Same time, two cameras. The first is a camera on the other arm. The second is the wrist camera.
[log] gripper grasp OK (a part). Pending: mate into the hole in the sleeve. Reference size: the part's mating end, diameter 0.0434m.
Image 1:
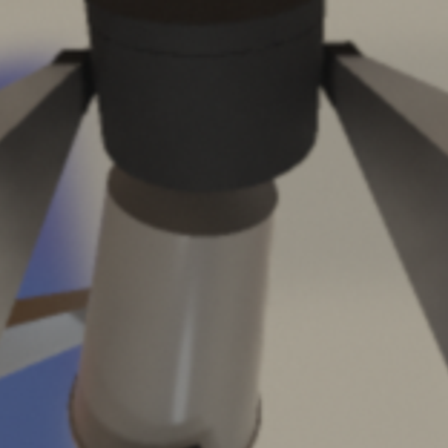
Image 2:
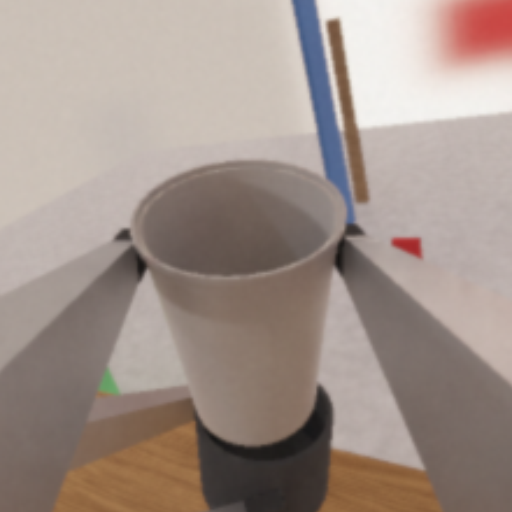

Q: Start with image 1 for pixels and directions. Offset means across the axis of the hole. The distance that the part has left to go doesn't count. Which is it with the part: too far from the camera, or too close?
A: Too close to the camera, 4 mm.

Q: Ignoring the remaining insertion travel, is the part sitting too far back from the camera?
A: No.

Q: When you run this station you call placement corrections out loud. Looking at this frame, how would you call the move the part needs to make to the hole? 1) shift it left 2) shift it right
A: 2

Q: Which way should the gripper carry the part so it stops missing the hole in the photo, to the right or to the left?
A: It should carry it to the right.

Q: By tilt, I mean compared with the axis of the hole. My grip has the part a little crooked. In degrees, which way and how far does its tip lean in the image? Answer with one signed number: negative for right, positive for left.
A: -8°

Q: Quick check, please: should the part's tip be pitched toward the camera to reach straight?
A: Yes
